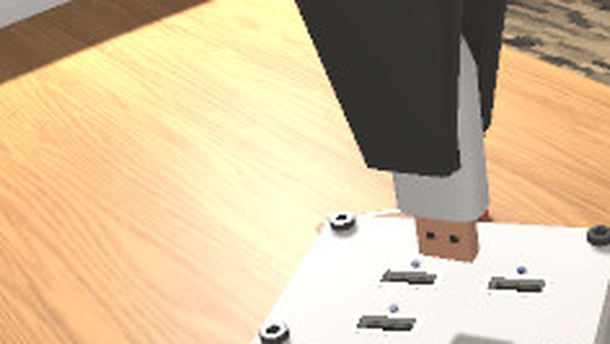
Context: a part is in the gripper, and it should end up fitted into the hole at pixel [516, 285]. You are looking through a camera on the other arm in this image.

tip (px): (449, 253)
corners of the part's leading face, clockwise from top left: (427, 243), (480, 251), (472, 264), (419, 255)
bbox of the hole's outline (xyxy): [485, 276, 546, 293]
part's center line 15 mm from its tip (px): (441, 193)
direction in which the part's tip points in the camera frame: [0.09, 0.80, 0.60]
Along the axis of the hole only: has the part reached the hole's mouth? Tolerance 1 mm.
no
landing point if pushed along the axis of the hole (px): (454, 289)
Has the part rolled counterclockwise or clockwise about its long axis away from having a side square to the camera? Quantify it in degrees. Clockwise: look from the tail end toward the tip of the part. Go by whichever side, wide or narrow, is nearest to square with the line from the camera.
clockwise, 27°
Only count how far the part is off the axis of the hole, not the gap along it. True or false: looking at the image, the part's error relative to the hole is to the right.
False
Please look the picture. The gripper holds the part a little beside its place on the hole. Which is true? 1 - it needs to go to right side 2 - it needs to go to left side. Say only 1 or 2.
1
